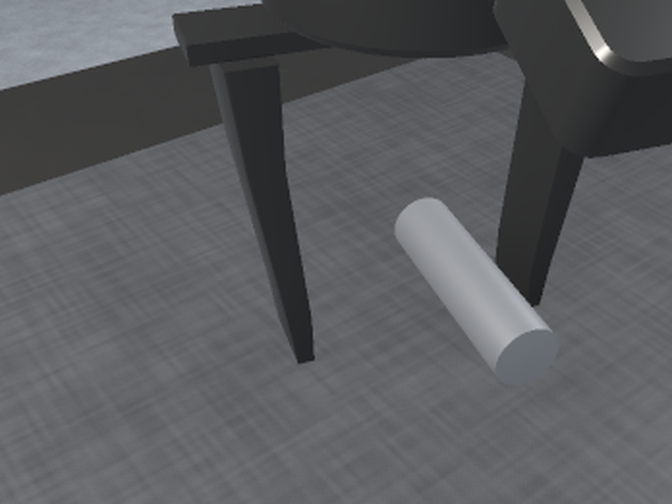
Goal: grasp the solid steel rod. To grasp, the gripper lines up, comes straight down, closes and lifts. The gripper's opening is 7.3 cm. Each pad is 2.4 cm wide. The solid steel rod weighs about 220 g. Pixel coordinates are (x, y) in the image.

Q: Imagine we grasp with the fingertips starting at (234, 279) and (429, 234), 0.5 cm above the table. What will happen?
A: A finger hits the solid steel rod on the way in.
